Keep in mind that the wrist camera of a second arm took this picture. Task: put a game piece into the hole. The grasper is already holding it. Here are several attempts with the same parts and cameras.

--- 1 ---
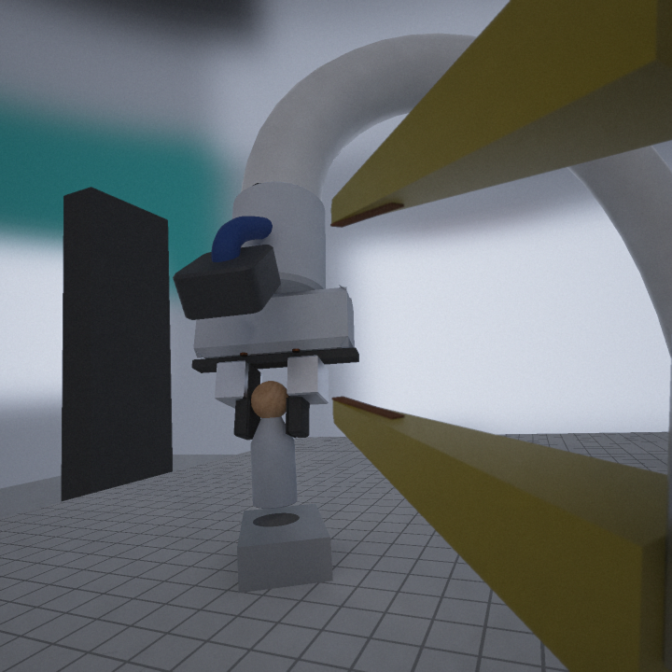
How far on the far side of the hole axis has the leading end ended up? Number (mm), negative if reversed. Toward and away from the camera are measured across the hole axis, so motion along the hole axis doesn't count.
0.2
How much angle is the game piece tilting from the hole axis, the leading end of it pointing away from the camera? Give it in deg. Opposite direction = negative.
0

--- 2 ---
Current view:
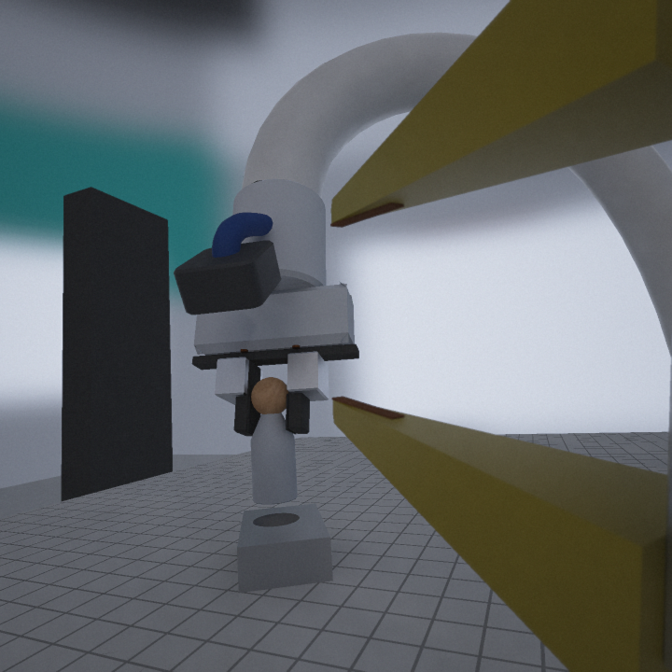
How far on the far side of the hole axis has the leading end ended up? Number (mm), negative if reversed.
0.0
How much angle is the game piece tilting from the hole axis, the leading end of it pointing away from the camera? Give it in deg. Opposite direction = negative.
0

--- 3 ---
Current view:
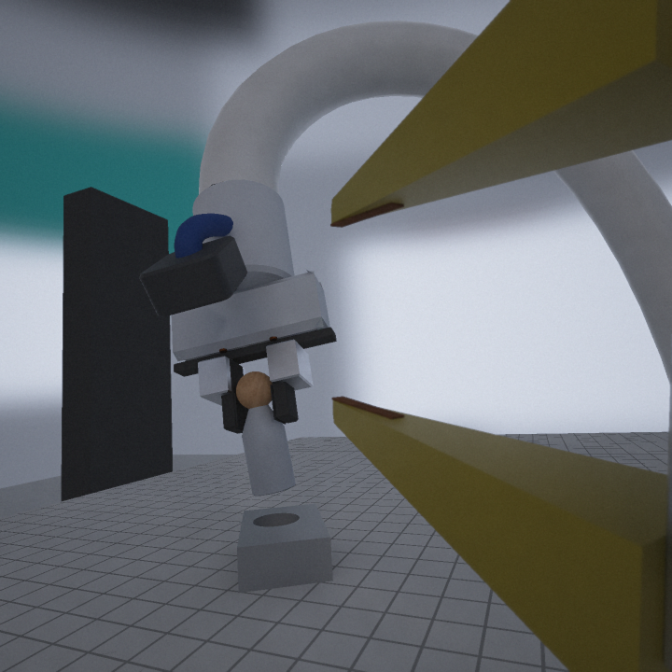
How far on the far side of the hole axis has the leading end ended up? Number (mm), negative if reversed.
2.8
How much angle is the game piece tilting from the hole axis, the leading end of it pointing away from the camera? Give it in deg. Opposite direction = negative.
-2

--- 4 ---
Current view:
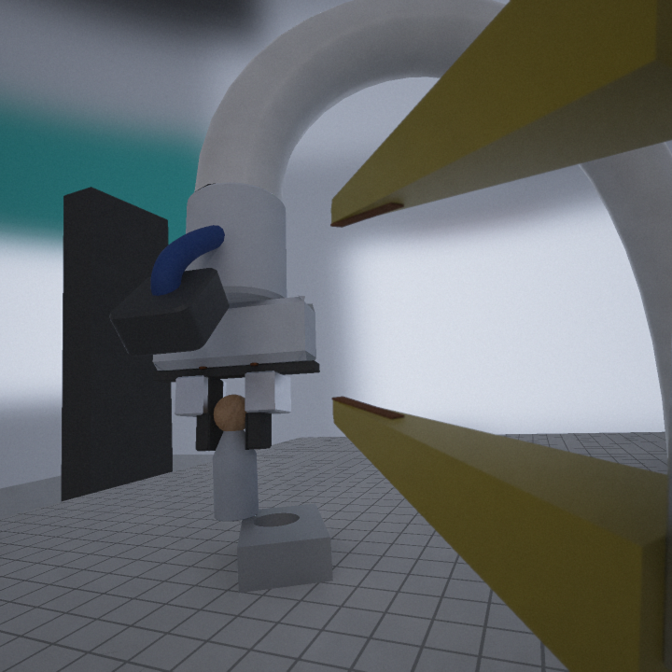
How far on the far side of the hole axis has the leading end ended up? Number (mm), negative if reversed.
9.4
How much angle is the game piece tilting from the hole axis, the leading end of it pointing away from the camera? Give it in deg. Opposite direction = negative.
0

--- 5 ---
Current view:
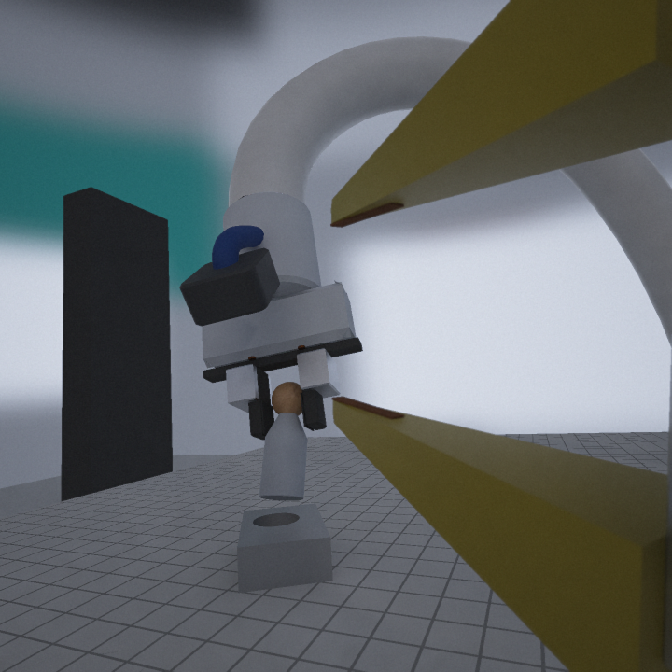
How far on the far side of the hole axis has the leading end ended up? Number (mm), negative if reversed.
-3.1
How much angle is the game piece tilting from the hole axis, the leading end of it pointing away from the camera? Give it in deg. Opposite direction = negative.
-19

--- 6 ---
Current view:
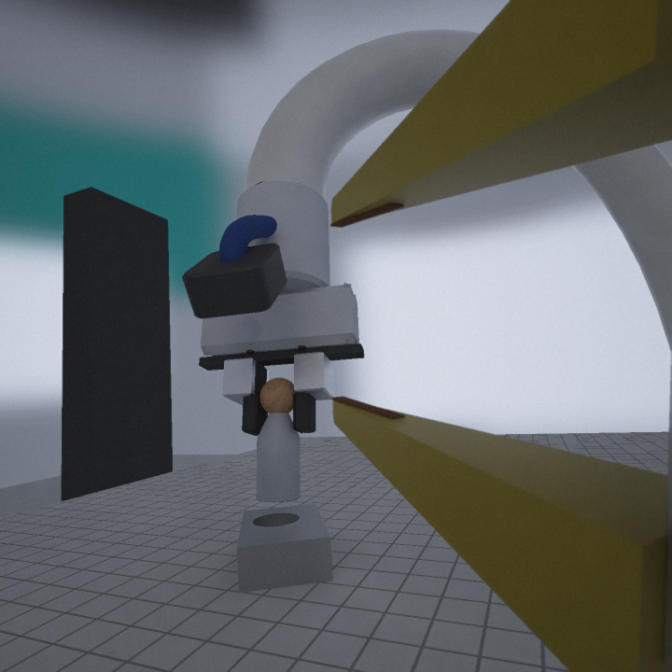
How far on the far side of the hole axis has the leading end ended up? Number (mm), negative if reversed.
1.8
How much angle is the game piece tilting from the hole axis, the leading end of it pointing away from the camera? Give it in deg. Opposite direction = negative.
-3

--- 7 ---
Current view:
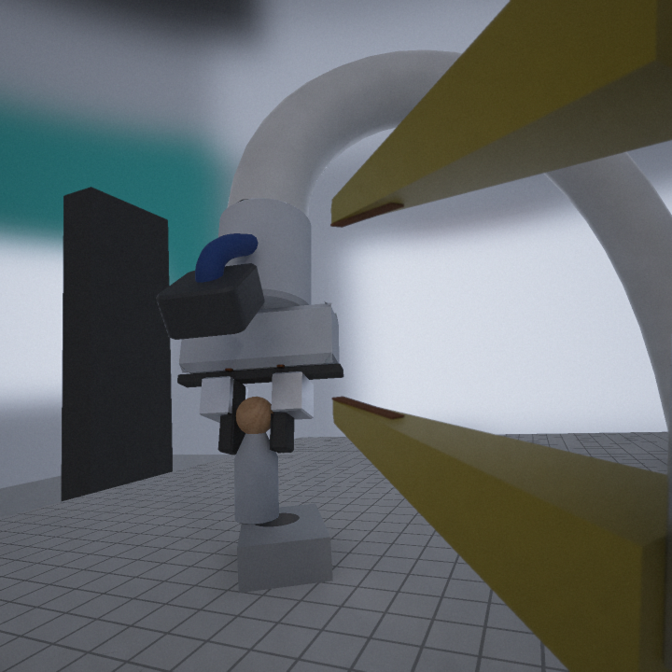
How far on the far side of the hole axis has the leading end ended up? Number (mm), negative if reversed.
6.4
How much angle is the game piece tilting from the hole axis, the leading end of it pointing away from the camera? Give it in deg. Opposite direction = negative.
2

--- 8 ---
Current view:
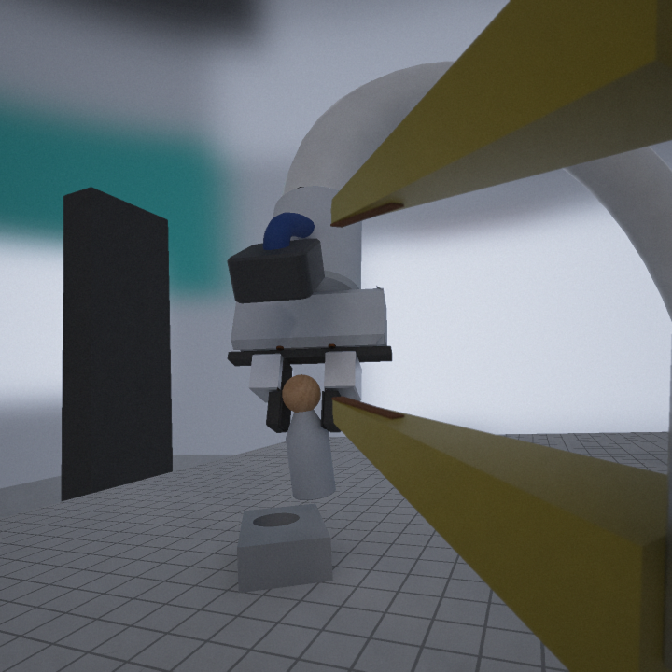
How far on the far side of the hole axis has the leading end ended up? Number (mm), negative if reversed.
3.1
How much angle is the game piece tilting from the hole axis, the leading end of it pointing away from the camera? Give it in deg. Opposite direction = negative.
4
